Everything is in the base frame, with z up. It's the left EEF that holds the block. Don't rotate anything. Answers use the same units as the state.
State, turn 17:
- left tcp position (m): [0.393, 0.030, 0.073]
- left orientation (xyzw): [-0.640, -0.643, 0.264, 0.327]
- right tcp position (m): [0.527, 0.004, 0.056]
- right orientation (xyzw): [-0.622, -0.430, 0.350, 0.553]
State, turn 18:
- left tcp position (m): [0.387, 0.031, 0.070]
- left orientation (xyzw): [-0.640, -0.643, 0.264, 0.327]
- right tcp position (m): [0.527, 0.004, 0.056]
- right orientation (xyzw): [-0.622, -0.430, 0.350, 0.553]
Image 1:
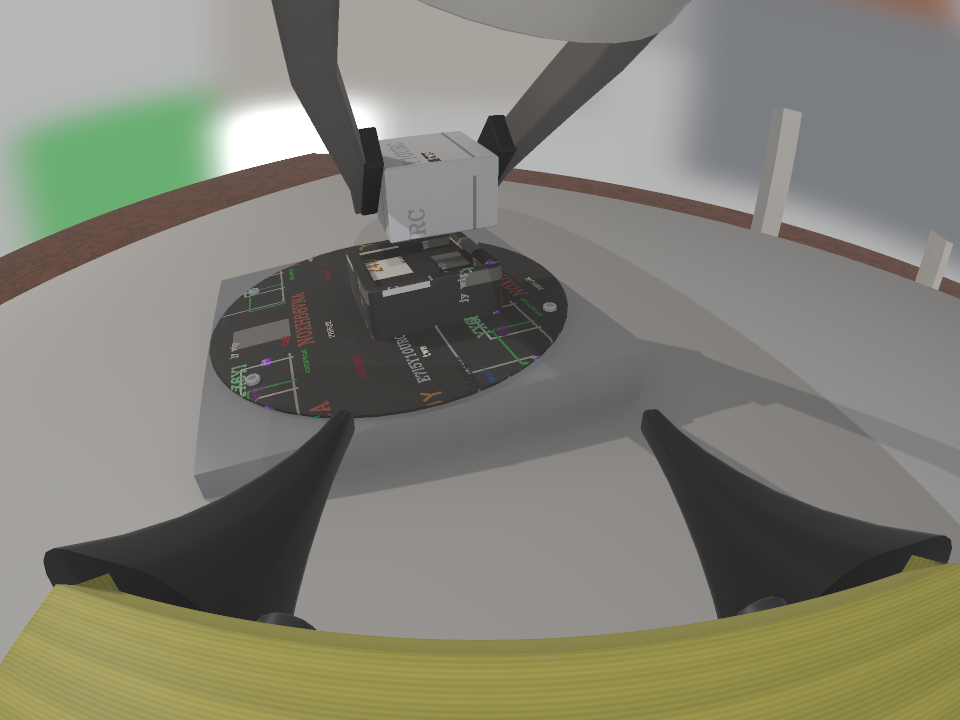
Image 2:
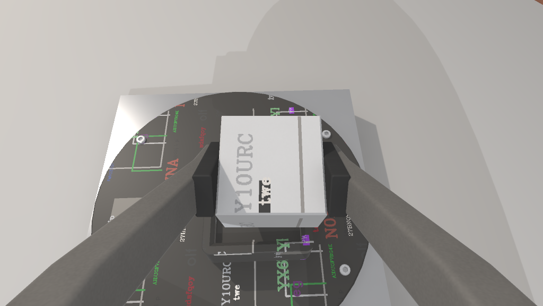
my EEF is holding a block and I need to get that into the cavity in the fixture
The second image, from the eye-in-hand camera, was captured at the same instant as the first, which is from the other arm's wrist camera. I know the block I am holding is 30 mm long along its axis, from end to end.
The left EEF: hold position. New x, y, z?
[0.387, 0.031, 0.070]
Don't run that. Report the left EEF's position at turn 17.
[0.393, 0.030, 0.073]
